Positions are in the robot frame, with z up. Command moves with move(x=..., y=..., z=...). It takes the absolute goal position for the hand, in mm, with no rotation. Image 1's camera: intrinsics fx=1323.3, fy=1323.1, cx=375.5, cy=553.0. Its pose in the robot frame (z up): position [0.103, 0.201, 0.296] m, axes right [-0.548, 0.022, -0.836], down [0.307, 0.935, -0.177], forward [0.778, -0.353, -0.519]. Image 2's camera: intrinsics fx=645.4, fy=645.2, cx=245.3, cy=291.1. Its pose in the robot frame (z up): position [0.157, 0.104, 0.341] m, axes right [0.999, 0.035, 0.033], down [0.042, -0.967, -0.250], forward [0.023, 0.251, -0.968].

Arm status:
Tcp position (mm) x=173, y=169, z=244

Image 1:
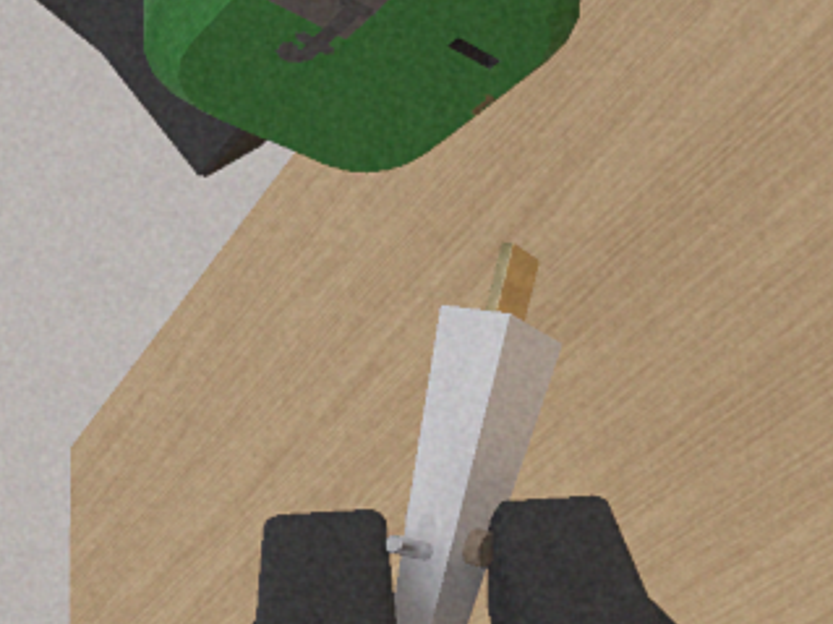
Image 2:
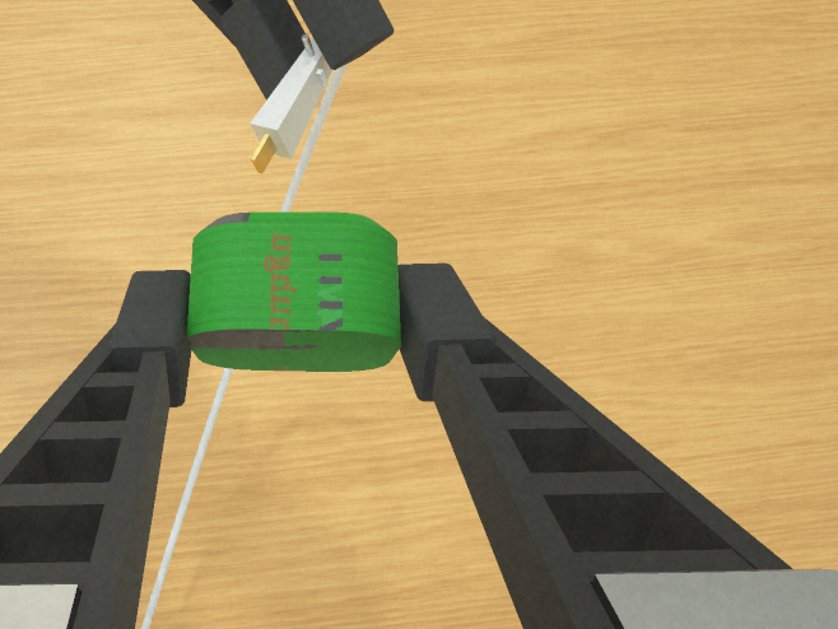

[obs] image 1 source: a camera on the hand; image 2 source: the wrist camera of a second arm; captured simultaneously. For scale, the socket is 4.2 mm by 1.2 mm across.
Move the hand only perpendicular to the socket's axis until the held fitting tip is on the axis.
move(x=174, y=169, z=246)
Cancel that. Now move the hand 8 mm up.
move(x=173, y=169, z=252)
